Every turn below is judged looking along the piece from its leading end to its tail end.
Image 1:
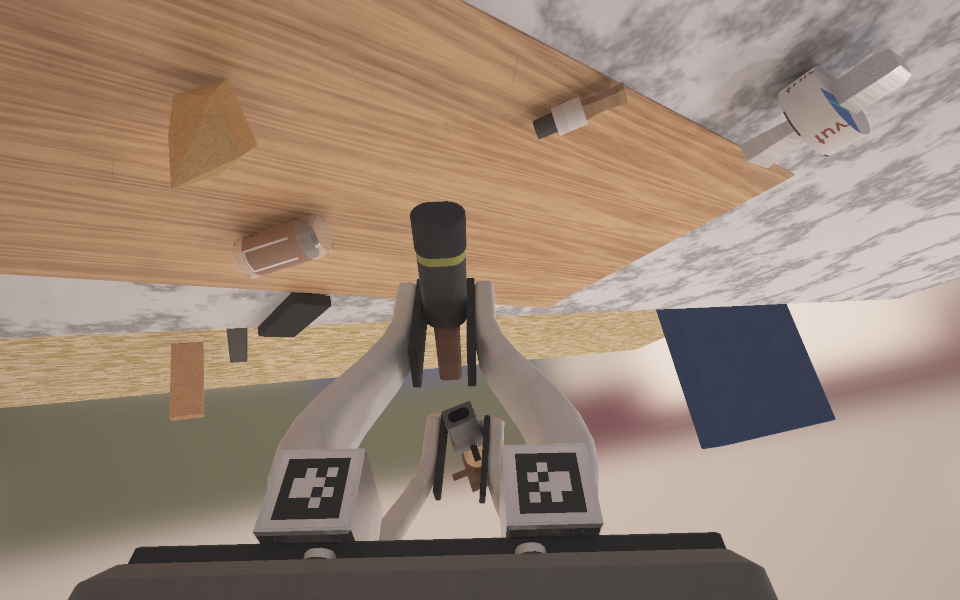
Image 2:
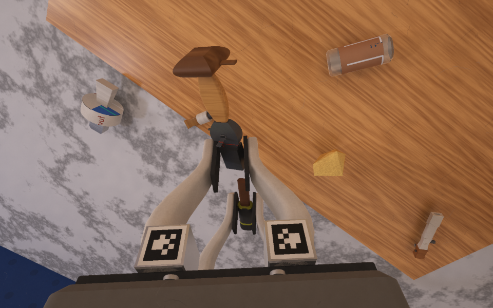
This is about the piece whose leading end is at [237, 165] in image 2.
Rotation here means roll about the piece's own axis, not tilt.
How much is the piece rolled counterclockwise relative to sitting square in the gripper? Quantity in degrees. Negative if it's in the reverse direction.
22.8

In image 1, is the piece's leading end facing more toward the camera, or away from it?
toward
